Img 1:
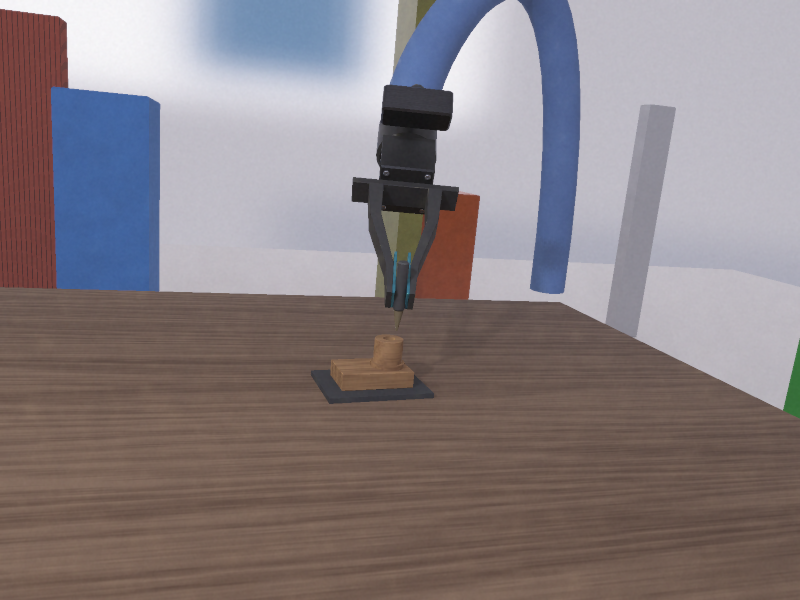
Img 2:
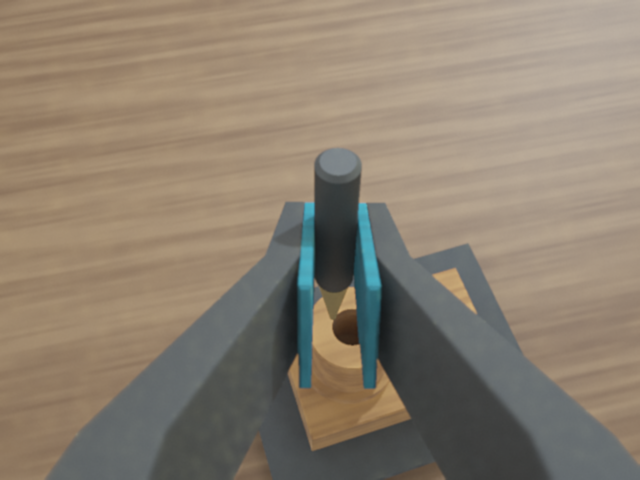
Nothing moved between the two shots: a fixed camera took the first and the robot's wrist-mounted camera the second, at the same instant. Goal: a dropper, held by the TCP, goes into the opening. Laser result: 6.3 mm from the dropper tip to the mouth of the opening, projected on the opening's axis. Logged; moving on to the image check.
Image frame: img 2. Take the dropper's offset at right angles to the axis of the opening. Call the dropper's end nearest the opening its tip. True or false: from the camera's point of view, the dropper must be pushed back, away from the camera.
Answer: True

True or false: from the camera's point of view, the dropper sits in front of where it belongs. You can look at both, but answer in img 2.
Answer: True

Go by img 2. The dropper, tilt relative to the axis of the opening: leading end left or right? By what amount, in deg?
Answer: Right, 1°

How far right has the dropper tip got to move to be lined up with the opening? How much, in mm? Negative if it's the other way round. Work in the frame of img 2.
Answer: 4.8

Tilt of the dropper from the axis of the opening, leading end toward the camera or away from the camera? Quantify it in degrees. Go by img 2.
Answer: Toward, 7°

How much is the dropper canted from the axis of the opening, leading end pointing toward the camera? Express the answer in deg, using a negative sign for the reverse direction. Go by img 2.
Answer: 7
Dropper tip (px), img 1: [396, 330]
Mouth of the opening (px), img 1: [389, 338]
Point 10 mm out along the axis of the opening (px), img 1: [390, 325]
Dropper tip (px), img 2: [332, 317]
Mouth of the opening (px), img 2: [351, 327]
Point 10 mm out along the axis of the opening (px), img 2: [353, 310]
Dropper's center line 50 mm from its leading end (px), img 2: [337, 177]
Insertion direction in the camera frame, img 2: [-0.01, 0.49, 0.87]
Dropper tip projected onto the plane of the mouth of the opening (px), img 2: [331, 327]
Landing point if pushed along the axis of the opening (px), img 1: [395, 338]
